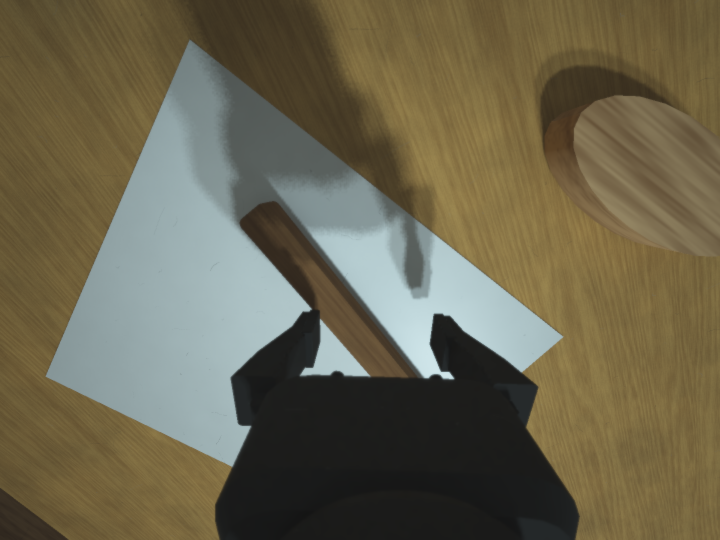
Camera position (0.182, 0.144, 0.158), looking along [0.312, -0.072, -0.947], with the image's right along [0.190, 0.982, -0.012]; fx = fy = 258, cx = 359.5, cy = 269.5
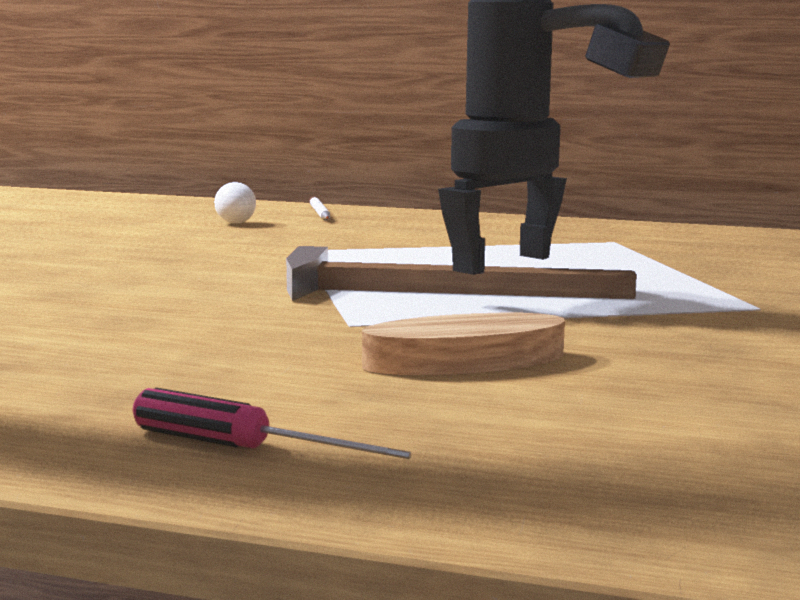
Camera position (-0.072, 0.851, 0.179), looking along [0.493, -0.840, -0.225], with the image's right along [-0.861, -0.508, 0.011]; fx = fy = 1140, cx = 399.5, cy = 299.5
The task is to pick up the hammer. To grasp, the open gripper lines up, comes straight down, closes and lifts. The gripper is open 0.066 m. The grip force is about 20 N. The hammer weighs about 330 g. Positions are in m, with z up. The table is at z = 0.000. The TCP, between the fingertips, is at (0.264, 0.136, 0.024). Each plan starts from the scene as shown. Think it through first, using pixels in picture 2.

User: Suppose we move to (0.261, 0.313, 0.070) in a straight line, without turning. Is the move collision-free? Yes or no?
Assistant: Path of the gripper's tip: (502, 264) to (372, 235)
Height above the table: 0.024 m to 0.070 m
Nothing is in the way.
Answer: Yes

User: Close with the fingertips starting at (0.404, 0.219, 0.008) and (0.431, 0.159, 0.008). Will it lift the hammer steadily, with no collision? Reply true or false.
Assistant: Open fingertips: (270, 284) and (289, 265)
Their height above the table: 0.008 m
Way in: a finger hits the hammer at (302, 247).
Answer: false

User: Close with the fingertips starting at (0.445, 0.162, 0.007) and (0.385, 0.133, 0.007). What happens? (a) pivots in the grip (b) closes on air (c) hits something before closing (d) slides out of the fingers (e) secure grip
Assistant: Open fingertips: (273, 265) and (358, 267)
Their height above the table: 0.007 m
Way in: clear.
The fingers overlap it by 0.016 m from their tips.
Width at the pads: 0.022 m
Once gripped, the pads press on it head-on.
Weight: about 330 g
Center of mass: (329, 271), 0.038 m horizontally from the middle of where it's gripped
The pads can hold that.
Answer: e

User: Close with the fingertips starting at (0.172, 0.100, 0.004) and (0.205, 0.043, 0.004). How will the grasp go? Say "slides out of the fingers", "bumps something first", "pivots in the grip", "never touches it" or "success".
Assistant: Open fingertips: (644, 297) and (626, 277)
Their height above the table: 0.004 m
Way in: clear.
The fingers overlap it by 0.013 m from their tips.
Width at the pads: 0.020 m
Once gripped, the pads press on it head-on.
Weight: about 330 g
Center of mass: (329, 271), 0.218 m horizontally from the middle of where it's gripped
That's more twist than the pads can resist.
Answer: pivots in the grip

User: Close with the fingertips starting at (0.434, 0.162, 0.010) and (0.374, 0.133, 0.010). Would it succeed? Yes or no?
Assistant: Open fingertips: (284, 263) and (371, 266)
Their height above the table: 0.010 m
Way in: clear.
The fingers overlap it by 0.013 m from their tips.
Width at the pads: 0.023 m
Once gripped, the pads press on it head-on.
Weight: about 330 g
Center of mass: (329, 271), 0.036 m horizontally from the middle of where it's gripped
The pads can hold that.
Answer: Yes
